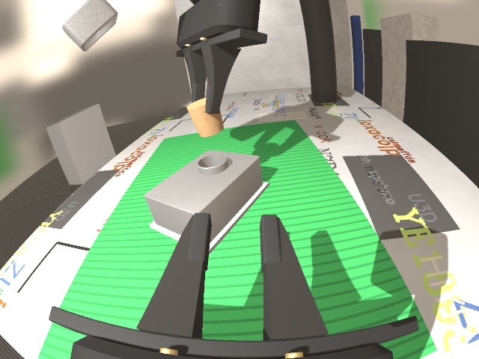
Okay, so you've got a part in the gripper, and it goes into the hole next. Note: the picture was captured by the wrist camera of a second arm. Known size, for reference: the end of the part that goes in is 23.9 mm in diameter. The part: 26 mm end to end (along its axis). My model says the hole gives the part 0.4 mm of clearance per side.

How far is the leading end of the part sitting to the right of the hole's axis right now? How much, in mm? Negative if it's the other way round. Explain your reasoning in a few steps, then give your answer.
Bottom at (211, 131), hole at (211, 160)
Gap along the axis ≈ 25.7 mm
Pushed straight in, it lands at (217, 158)
Its miss has a component of 5.8 px to the right
Scale that way ≈ 1.14 px/mm
Offset = 5.8 / 1.14 = 5.1 mm
So: 5.1
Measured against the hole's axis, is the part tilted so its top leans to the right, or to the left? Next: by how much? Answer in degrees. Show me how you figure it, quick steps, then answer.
Bottom at (211, 131)
20 mm back along its center line: (204, 109)
If it were straight, that would be at (207, 108)
The difference has a component of 3.3 px to the left
At about 1.24 px/mm, that's 3.3 / 1.24 = 2.7 mm
Its top leans asin(2.7 / 20) = 8° that way, so its bottom points to the right
So: left, 8°
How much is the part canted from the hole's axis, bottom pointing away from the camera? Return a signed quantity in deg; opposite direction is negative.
3
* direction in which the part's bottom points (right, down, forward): [0.26, 0.80, 0.54]
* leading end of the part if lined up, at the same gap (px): (205, 133)
